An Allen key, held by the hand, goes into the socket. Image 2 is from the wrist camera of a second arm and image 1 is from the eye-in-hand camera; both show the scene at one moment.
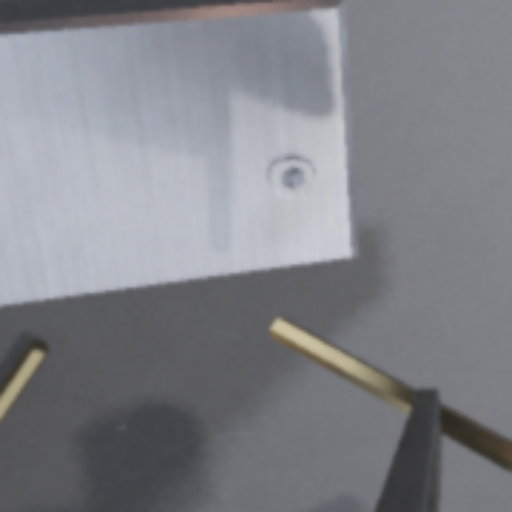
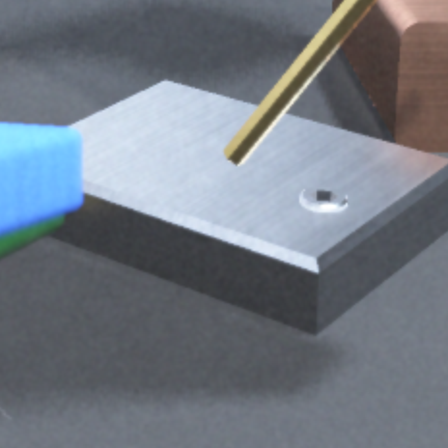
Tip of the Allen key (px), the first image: x=278, y=328
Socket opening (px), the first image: x=292, y=178
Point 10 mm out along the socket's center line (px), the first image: x=298, y=212
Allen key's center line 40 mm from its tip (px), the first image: x=472, y=435
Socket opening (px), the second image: x=323, y=195
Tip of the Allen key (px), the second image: x=232, y=157
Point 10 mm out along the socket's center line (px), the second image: x=327, y=133
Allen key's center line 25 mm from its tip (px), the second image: x=335, y=31
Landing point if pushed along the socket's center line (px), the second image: x=229, y=231
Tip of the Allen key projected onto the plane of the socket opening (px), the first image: x=273, y=284
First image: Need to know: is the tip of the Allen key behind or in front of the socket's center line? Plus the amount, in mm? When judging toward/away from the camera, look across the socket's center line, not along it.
Behind, 18.6 mm
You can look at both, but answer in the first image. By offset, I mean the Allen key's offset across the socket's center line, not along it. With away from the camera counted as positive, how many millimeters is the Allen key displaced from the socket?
18.6 mm
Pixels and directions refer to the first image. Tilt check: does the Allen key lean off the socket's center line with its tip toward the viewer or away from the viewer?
Away
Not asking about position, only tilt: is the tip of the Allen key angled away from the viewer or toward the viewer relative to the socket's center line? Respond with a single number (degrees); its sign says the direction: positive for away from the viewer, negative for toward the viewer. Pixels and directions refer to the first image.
6
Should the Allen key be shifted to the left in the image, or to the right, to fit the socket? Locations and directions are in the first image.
It should be shifted to the right.
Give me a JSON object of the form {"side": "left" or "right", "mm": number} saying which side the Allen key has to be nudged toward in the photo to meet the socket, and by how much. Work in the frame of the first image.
{"side": "right", "mm": 5.3}
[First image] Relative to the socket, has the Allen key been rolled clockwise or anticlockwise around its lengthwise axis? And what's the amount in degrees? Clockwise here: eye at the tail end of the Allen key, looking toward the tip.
Can't tell exactly from this view: somewhere between 22° clockwise and 12° anticlockwise. I'd look again from closer, or from another side.
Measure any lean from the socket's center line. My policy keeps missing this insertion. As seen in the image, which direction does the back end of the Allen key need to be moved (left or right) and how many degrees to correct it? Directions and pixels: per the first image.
Left, 33 degrees
